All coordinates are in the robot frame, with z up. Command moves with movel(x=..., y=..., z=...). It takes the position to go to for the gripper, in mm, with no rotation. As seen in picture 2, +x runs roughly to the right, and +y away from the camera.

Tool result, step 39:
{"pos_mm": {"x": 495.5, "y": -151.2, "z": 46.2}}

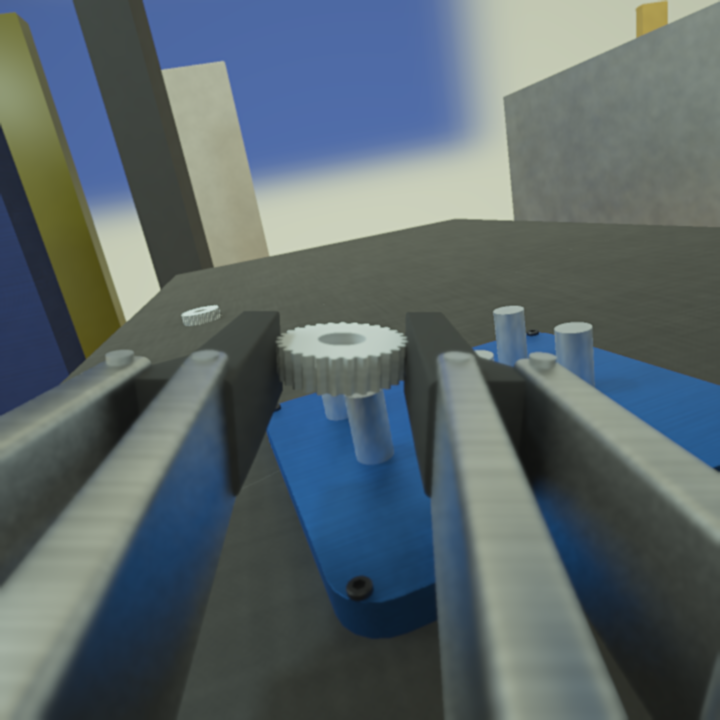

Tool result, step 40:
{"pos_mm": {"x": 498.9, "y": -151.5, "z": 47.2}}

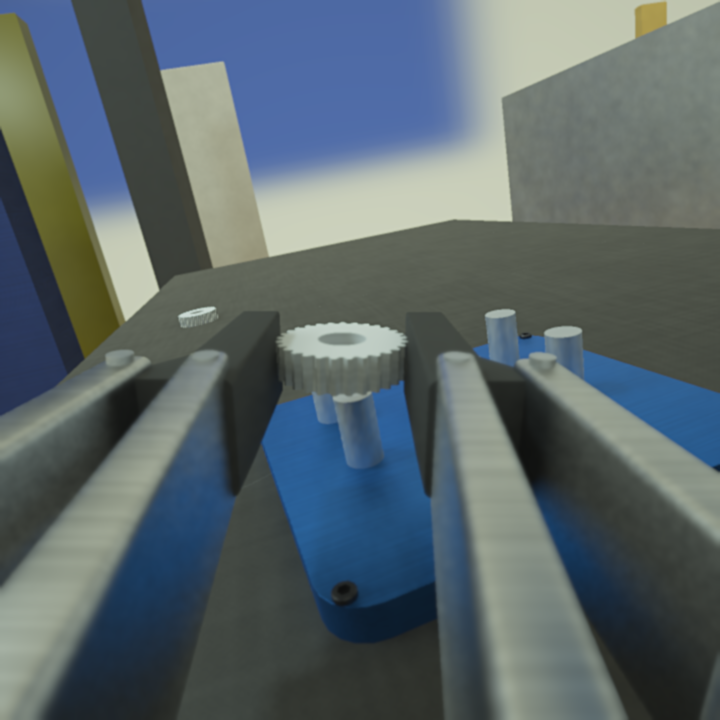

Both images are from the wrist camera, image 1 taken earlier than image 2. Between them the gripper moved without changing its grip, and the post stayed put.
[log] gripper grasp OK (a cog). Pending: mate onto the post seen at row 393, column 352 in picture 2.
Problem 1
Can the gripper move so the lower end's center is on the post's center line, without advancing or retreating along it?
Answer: movel(x=499.3, y=-137.4, z=47.2)
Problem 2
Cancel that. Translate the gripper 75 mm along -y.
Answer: movel(x=498.9, y=-226.5, z=47.2)
